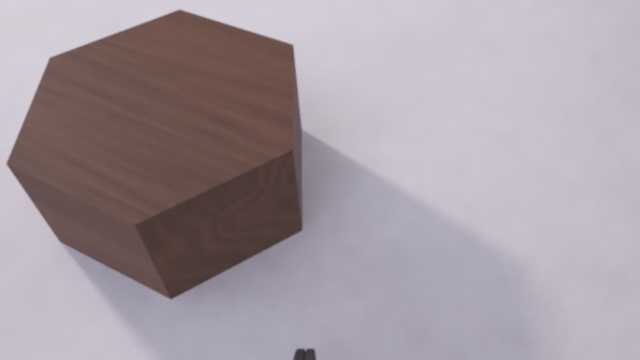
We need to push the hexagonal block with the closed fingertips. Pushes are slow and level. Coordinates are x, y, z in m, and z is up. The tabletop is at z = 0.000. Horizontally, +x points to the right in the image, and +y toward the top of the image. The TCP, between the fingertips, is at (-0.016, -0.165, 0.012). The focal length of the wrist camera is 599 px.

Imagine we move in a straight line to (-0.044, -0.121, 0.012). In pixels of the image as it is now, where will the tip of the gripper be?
(212, 211)

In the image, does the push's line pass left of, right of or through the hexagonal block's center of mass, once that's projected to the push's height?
Through it

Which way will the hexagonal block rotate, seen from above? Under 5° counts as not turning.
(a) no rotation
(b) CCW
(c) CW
a

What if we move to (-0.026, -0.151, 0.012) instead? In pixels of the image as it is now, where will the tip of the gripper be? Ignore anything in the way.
(268, 304)
